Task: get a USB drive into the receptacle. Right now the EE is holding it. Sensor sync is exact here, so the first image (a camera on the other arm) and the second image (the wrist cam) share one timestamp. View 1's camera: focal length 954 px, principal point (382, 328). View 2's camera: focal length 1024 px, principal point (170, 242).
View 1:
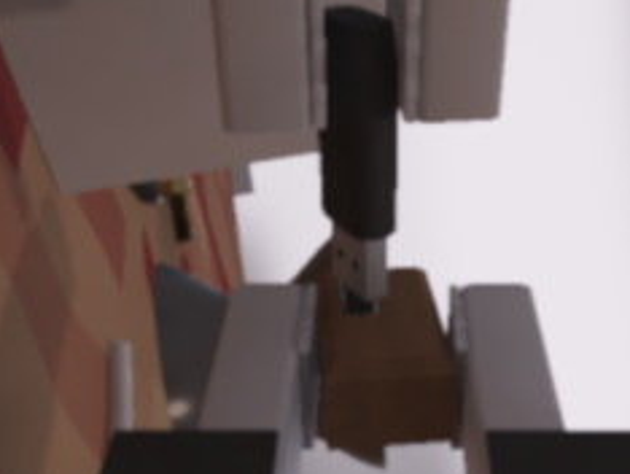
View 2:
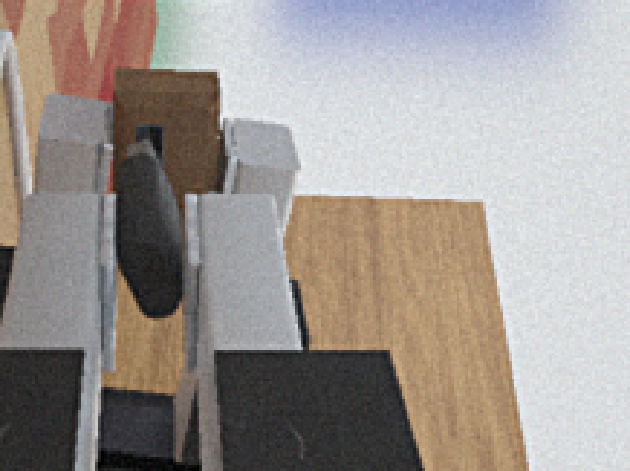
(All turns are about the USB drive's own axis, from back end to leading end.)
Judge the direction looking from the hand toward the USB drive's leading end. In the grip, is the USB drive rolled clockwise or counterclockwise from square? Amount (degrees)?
counterclockwise, 22°

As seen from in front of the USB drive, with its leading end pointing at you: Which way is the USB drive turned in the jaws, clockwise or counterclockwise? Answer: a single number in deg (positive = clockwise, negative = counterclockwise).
+22

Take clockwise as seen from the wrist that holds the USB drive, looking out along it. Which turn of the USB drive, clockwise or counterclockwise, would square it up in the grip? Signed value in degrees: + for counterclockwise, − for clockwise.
-22

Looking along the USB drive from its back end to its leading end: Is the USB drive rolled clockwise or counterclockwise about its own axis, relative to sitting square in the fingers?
counterclockwise
